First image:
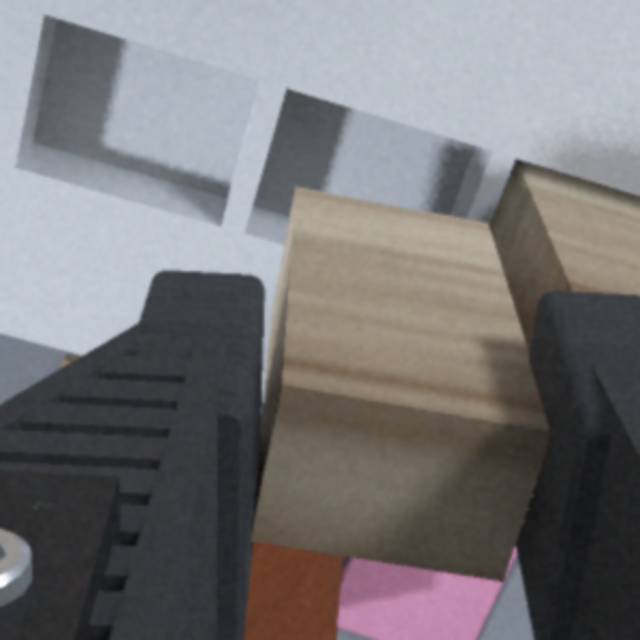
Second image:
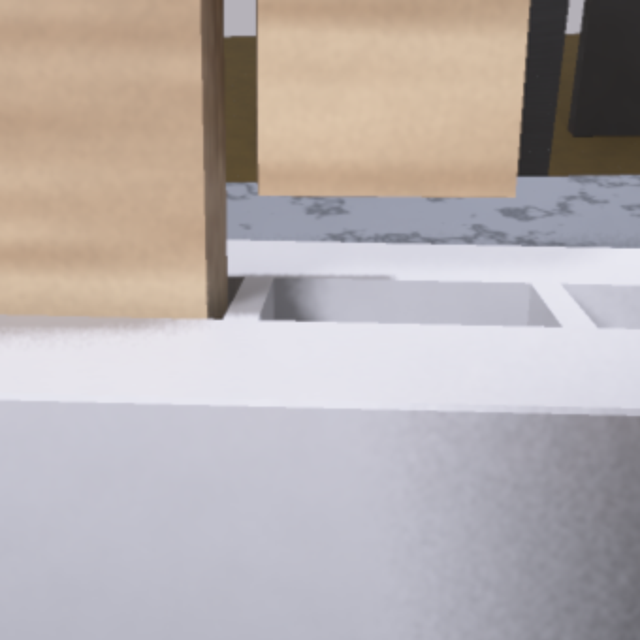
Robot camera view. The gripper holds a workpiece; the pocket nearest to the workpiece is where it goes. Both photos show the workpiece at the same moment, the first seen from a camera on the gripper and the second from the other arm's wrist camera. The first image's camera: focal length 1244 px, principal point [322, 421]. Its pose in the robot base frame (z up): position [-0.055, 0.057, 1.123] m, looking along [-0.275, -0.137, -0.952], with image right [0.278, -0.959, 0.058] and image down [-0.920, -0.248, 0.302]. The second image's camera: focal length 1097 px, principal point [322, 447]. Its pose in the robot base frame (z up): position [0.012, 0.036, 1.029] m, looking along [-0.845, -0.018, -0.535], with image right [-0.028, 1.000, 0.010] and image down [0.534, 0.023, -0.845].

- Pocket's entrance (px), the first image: [366, 193]
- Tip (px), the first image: [377, 267]
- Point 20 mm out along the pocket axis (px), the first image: [372, 266]
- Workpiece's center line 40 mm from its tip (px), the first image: [397, 480]
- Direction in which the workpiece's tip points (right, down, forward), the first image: [0.00, -0.49, 0.87]
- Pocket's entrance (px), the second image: [405, 300]
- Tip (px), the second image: [377, 186]
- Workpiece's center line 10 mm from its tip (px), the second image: [381, 54]
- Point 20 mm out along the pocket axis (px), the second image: [416, 29]
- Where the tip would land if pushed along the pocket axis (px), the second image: [374, 288]
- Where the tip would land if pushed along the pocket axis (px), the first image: [375, 237]

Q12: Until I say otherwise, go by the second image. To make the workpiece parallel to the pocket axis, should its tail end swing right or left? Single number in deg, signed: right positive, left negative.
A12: 0

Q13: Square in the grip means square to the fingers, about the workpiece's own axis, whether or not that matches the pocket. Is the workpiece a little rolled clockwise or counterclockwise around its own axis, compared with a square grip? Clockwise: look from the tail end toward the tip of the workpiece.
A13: Clockwise

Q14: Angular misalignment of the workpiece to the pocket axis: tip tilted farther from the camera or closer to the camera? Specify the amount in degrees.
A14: 0°

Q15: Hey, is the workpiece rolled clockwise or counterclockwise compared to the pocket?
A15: Counterclockwise

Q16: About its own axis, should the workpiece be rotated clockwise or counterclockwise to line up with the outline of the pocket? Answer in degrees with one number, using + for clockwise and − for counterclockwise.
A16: 6

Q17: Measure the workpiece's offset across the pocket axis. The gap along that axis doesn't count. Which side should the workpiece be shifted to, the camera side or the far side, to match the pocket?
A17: The camera side, 4.3 mm.

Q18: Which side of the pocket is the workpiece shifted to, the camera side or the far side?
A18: The far side, 4.3 mm.

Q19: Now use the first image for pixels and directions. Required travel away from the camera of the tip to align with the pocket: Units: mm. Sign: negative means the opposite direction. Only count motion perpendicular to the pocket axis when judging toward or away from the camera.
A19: -5.0

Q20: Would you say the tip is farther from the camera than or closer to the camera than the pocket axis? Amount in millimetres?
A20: Farther, 5.0 mm
